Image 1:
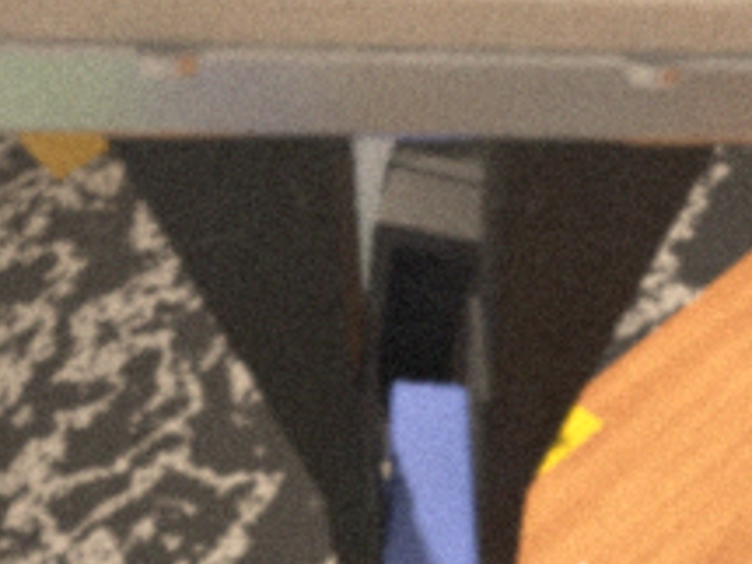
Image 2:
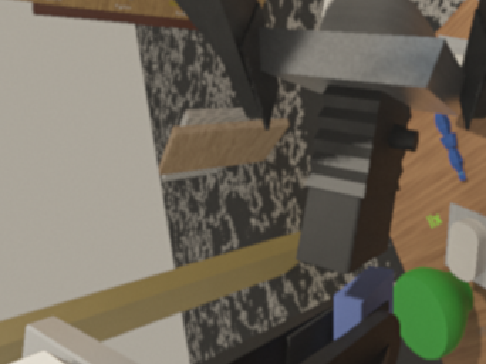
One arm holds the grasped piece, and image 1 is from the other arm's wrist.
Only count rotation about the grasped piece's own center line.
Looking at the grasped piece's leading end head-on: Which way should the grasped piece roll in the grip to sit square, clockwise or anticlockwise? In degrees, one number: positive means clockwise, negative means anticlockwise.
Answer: 22
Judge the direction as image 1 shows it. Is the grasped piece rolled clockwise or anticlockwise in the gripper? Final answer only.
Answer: Anticlockwise
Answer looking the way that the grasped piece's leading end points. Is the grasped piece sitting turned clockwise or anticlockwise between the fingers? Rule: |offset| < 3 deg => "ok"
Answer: Clockwise
